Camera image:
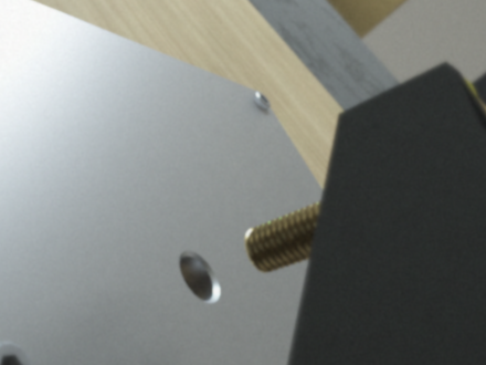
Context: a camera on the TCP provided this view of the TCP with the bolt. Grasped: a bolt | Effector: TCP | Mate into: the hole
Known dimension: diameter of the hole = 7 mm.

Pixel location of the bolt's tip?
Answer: (258, 250)
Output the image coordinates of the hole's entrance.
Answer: (199, 275)
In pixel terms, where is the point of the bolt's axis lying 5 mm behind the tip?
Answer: (287, 240)
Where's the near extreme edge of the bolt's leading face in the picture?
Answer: (247, 258)
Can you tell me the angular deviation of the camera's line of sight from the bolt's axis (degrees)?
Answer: 55
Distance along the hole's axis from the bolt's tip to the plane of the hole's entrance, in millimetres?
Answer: 12 mm
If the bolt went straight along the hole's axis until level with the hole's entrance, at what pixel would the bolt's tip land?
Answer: (196, 296)
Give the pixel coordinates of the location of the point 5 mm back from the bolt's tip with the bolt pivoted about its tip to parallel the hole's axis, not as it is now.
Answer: (285, 230)
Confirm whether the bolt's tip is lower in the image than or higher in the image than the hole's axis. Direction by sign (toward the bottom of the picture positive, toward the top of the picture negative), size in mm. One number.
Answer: 2
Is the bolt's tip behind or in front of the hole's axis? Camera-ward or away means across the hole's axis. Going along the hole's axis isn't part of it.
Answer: in front
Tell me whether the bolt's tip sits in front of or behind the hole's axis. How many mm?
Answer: 4 mm in front
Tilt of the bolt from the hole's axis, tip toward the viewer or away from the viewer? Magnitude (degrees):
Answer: 9° away
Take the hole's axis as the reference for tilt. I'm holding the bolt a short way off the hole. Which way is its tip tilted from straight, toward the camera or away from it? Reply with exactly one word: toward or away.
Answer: away
